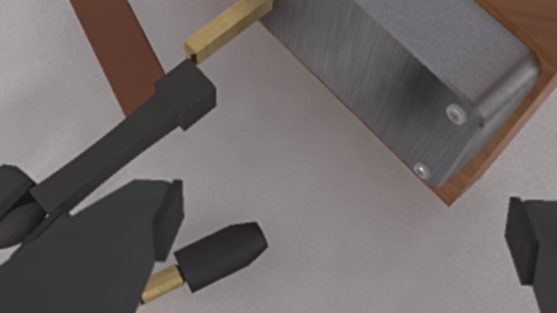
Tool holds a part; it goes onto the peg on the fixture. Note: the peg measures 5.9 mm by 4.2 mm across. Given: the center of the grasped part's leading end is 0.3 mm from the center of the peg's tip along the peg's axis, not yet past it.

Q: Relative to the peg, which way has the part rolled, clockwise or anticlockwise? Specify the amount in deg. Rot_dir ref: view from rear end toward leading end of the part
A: Clockwise, 3°
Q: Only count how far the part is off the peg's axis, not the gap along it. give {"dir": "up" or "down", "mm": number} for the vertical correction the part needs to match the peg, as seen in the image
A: {"dir": "up", "mm": 7}
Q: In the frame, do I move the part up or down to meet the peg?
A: up
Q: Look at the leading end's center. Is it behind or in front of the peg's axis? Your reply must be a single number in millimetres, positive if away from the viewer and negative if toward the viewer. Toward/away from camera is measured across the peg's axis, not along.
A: 2
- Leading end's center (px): (203, 81)
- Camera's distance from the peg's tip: 17.7 cm
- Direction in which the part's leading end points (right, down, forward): [0.75, -0.62, 0.24]
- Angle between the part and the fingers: 9°
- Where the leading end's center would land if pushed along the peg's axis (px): (204, 81)
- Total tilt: 1°
